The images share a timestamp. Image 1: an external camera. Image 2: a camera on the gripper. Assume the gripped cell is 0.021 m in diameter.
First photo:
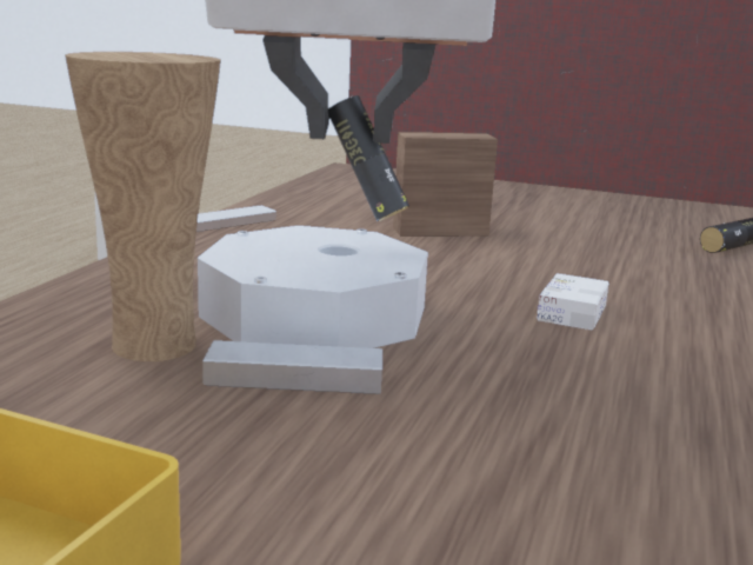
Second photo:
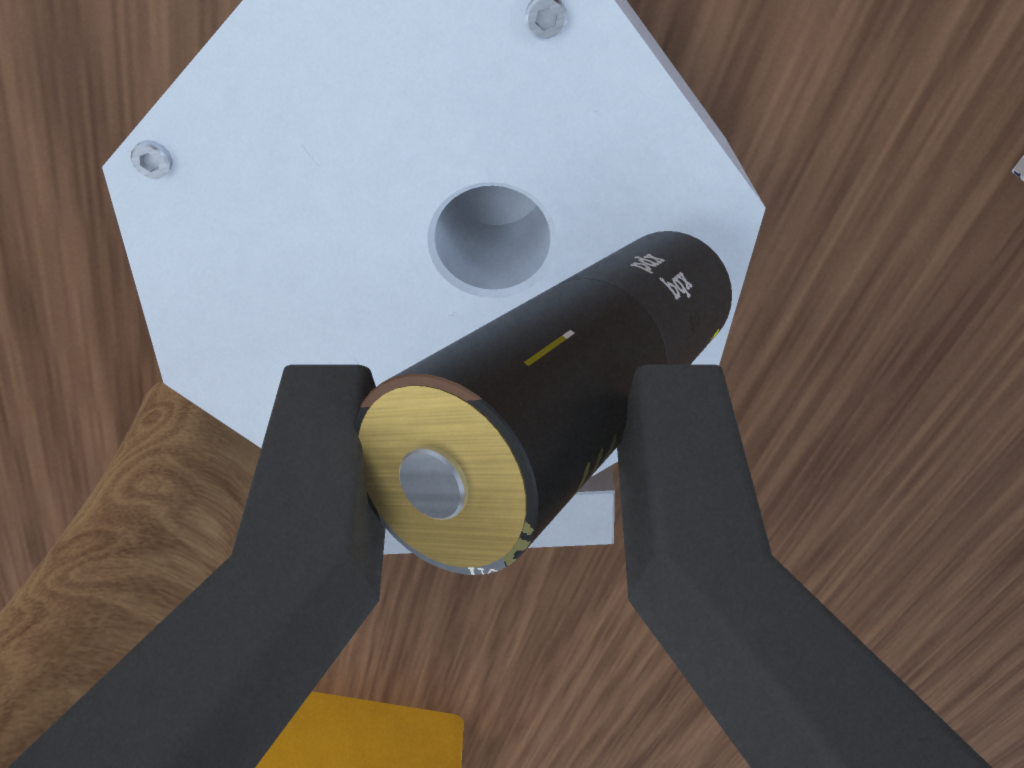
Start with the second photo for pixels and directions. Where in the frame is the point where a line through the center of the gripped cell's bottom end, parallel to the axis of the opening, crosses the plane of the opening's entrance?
[650, 229]
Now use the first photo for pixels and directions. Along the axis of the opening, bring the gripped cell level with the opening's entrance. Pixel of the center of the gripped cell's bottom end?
[391, 251]
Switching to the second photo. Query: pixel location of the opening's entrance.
[492, 243]
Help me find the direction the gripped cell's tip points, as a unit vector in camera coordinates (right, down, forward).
[0.48, -0.34, 0.81]
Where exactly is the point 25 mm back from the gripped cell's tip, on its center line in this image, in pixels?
[614, 337]
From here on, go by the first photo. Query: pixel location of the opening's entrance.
[338, 249]
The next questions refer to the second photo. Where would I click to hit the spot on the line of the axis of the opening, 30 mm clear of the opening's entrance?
[488, 332]
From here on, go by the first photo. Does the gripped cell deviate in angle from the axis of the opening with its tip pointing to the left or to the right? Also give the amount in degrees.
27 degrees right
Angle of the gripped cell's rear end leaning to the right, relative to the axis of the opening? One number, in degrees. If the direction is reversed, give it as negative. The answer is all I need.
-27
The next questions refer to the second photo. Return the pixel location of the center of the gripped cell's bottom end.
[669, 292]
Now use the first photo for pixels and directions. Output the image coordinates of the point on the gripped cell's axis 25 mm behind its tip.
[375, 174]
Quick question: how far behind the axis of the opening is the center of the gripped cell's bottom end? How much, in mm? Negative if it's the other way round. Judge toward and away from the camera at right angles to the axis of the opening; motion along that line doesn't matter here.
0.4
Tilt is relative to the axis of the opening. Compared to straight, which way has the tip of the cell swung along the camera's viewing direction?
Toward the camera
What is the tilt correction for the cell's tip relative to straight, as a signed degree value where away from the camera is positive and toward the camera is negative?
+18°
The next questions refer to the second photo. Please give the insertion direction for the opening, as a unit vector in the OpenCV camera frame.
[0.00, -0.62, 0.78]
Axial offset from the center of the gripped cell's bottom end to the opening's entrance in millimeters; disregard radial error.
22.7 mm
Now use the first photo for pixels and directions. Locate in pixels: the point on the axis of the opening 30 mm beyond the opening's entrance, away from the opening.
[340, 199]
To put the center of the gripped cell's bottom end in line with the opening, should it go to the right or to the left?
Left
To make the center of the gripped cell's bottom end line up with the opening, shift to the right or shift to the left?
Left
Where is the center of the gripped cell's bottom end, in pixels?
[393, 214]
